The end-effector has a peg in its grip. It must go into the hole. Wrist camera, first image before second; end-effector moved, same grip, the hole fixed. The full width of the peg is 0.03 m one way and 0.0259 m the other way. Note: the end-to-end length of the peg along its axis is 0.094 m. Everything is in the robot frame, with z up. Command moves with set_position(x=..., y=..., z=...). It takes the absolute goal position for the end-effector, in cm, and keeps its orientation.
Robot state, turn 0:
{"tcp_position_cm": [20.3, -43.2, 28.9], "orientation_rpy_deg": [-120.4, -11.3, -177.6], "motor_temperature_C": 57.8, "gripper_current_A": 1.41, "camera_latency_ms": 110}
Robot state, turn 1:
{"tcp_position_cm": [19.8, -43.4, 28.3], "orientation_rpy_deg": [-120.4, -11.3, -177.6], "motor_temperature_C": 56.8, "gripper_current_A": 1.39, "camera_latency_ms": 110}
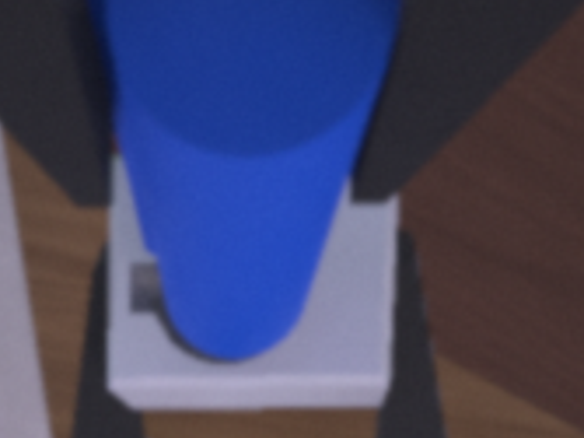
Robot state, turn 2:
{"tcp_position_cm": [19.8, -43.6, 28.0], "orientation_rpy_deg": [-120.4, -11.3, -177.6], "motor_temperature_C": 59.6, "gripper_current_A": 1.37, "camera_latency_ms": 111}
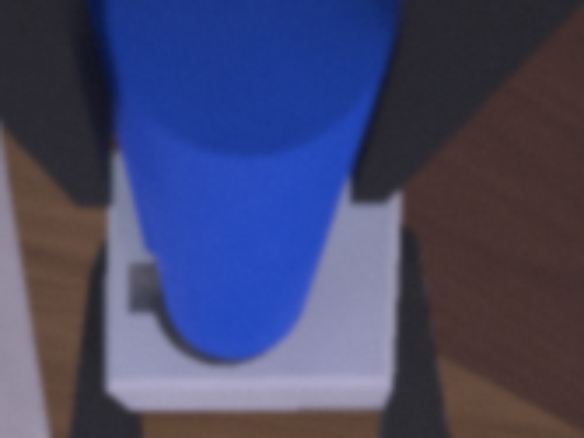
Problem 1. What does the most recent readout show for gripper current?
1.37 A
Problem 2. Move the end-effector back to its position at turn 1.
set_position(x=19.8, y=-43.4, z=28.3)
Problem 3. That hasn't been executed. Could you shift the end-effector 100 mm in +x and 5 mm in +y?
set_position(x=29.8, y=-43.1, z=28.0)
